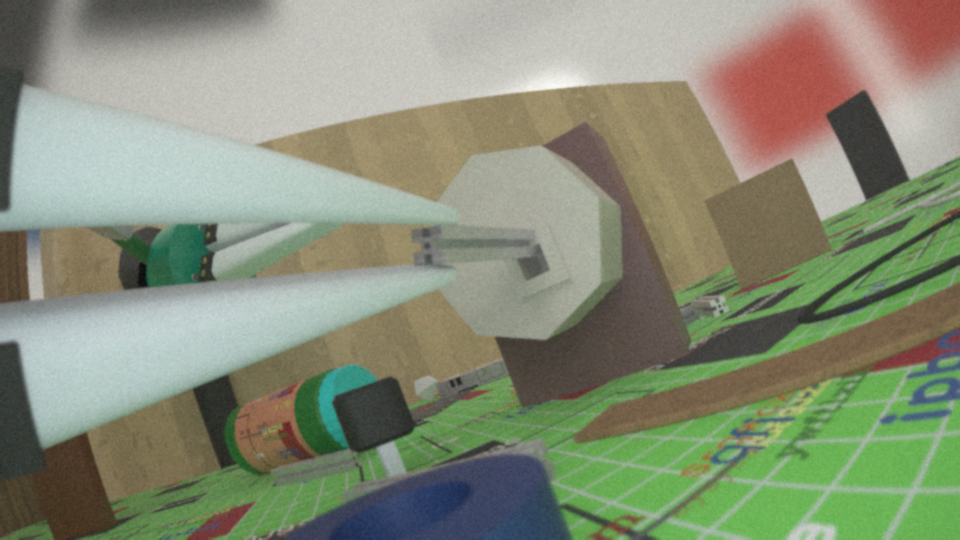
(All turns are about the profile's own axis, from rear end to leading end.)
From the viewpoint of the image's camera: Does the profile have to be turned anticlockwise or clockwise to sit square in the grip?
Clockwise
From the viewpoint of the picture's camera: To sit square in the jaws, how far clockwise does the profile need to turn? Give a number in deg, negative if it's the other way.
+10
